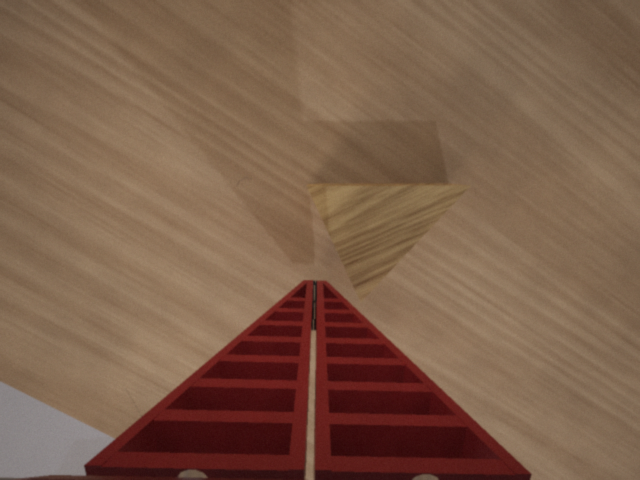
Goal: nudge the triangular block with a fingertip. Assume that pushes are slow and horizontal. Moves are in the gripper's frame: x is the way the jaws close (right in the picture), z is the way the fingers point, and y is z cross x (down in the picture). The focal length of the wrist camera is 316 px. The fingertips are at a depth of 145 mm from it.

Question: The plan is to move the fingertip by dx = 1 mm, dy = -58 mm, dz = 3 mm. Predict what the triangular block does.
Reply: It slides, and turns clockwise by about 25° (seen from above).

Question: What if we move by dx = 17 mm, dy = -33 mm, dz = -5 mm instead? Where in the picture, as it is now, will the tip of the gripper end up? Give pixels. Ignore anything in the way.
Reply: [356, 223]

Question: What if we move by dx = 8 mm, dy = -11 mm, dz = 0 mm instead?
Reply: [333, 268]
